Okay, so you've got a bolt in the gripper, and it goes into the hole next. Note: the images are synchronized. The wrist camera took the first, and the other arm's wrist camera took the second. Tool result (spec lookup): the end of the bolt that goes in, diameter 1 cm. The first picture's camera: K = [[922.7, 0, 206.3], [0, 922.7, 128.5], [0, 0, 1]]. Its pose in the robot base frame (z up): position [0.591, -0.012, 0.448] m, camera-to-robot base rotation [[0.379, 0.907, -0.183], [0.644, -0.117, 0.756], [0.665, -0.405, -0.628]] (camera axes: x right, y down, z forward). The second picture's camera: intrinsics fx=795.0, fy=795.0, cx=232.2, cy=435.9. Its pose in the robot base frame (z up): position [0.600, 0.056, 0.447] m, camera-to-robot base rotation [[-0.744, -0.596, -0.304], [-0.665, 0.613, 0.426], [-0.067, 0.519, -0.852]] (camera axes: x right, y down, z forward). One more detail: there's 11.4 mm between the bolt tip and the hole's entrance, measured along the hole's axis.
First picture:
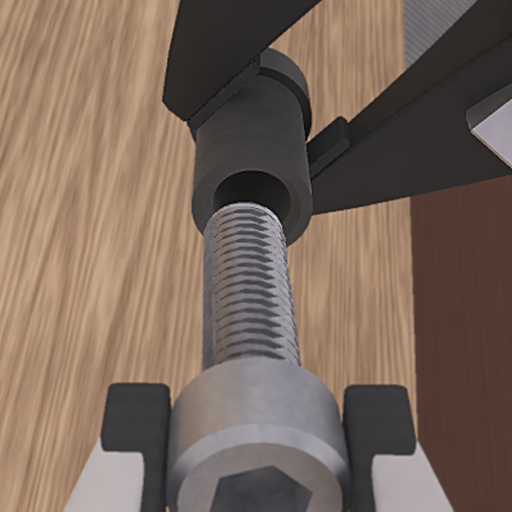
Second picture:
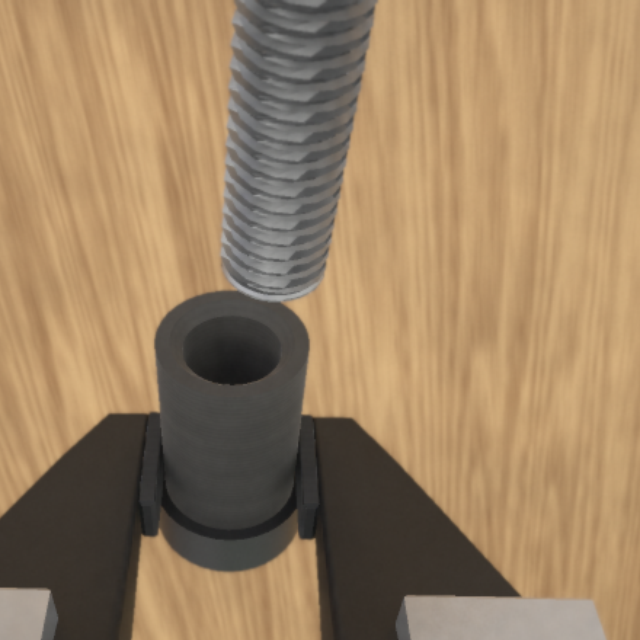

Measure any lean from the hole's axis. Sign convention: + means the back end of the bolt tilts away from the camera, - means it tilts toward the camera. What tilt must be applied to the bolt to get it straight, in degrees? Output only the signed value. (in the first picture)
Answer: +5

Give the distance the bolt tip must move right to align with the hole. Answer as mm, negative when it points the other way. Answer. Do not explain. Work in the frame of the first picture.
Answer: 1.1

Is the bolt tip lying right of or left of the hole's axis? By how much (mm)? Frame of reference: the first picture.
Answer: 1.1 mm left

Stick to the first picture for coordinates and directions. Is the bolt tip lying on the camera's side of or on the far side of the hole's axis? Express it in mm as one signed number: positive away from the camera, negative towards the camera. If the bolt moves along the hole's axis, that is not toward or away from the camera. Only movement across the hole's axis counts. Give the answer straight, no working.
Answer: -4.1

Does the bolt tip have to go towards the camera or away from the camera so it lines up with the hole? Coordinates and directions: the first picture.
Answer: away

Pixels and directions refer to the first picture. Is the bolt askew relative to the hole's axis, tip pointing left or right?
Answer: left

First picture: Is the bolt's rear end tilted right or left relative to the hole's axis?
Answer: right
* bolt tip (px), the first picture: (243, 235)
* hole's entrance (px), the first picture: (251, 208)
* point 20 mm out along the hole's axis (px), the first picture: (253, 308)
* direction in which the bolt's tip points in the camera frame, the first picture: [0.00, -0.43, 0.90]
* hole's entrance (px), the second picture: (232, 340)
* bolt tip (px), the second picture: (272, 267)
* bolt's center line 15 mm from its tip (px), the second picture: (290, 121)
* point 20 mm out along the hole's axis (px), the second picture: (235, 168)
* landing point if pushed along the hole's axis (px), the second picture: (266, 355)
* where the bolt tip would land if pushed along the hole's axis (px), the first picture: (243, 183)
